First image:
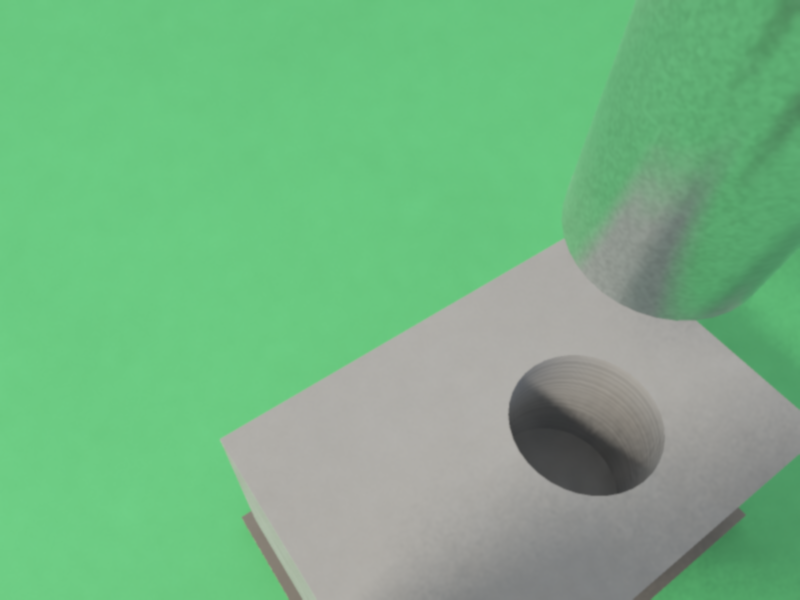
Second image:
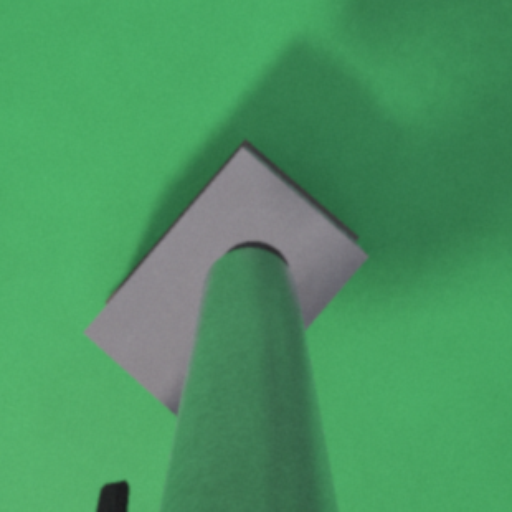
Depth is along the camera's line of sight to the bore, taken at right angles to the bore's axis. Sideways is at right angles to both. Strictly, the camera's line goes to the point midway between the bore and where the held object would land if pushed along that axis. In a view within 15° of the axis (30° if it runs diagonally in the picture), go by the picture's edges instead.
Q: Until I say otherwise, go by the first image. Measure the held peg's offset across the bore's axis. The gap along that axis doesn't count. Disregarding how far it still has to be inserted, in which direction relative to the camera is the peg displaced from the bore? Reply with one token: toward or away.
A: away
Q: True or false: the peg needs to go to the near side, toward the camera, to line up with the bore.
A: True
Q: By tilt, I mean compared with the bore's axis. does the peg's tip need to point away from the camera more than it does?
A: no
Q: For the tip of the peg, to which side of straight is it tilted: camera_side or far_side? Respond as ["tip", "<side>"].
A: ["tip", "far_side"]
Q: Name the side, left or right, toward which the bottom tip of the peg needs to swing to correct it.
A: right
